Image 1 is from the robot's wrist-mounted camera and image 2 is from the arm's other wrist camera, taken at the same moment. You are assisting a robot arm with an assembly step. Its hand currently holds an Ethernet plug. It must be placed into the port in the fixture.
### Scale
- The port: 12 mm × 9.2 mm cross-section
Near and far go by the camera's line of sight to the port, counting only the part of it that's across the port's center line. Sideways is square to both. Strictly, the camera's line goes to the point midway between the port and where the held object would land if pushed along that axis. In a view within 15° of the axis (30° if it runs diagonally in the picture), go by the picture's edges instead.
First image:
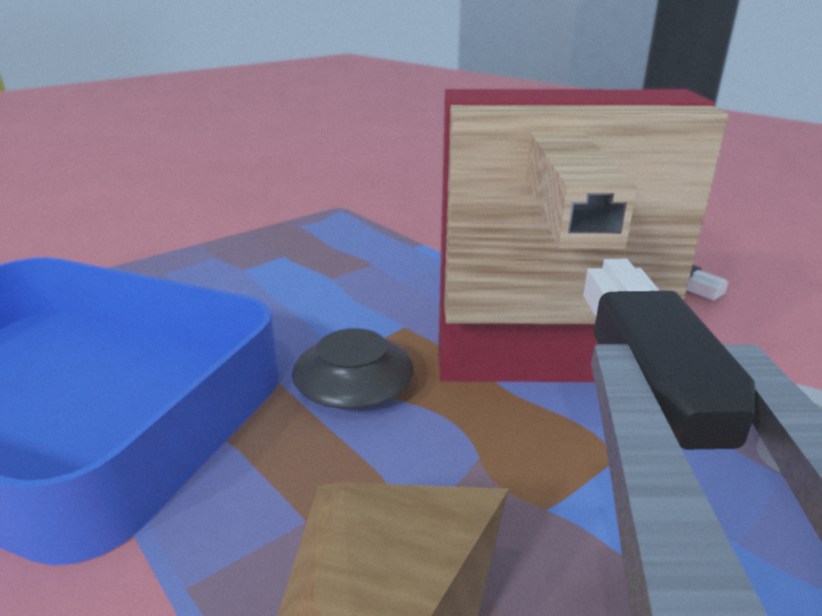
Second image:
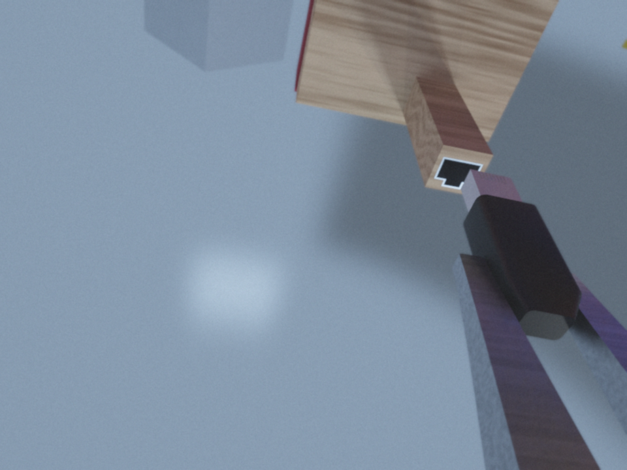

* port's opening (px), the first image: [597, 218]
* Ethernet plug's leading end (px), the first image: [611, 281]
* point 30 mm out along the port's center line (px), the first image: [635, 272]
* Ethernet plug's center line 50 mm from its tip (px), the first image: [715, 429]
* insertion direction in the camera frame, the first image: [0.01, -0.48, 0.87]
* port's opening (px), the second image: [458, 171]
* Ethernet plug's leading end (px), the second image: [485, 182]
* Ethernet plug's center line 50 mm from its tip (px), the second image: [543, 324]
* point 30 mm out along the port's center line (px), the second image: [483, 231]
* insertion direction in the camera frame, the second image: [0.01, -0.64, 0.77]
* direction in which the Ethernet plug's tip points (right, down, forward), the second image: [0.05, -0.64, 0.77]
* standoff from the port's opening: 18 mm
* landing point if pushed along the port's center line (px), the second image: [469, 150]
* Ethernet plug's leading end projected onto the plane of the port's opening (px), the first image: [591, 248]
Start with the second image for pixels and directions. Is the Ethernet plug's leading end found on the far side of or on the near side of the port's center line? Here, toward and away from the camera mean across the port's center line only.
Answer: near side
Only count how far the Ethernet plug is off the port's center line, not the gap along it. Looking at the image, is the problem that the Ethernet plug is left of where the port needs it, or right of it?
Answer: It's right of it.
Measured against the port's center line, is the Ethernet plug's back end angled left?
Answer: yes
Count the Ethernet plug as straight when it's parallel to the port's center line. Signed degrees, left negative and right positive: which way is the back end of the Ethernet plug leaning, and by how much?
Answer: -1.8°
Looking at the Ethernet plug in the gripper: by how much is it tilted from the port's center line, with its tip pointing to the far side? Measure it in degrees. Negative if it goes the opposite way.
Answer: 1.3
